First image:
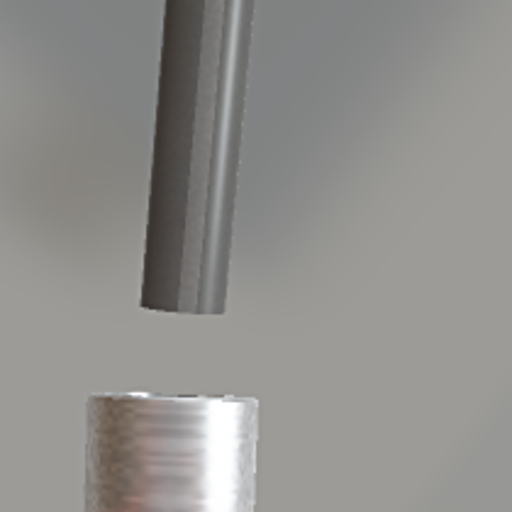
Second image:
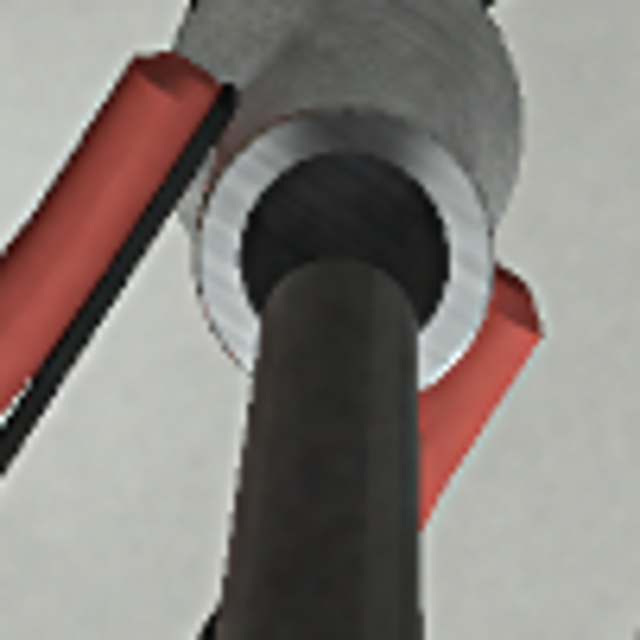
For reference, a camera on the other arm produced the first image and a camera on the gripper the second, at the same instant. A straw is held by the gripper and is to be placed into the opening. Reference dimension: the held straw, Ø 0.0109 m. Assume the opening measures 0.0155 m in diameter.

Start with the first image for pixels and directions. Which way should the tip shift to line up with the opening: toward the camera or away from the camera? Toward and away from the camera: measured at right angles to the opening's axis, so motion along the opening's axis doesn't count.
away
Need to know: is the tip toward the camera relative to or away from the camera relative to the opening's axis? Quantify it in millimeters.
toward, 2.3 mm
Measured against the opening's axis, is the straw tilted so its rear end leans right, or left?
right
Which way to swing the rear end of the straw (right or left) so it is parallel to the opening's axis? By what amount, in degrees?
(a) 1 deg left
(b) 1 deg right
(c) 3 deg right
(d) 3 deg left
d
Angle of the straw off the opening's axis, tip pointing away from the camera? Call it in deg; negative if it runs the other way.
8
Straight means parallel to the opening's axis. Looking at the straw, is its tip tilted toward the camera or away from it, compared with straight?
away
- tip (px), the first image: (182, 309)
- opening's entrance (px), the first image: (172, 395)
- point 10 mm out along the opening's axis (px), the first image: (175, 318)
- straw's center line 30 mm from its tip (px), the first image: (204, 65)
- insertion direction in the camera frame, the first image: [-0.03, 1.00, 0.05]
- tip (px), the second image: (338, 334)
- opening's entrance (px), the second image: (344, 258)
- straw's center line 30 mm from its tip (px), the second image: (323, 567)
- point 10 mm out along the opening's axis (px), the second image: (345, 293)
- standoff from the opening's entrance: 11.1 mm
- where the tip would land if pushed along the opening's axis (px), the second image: (337, 292)
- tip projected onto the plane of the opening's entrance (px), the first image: (179, 396)
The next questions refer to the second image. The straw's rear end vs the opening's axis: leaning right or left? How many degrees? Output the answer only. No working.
left, 2 deg
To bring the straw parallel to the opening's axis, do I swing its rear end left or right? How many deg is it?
right, 2 deg
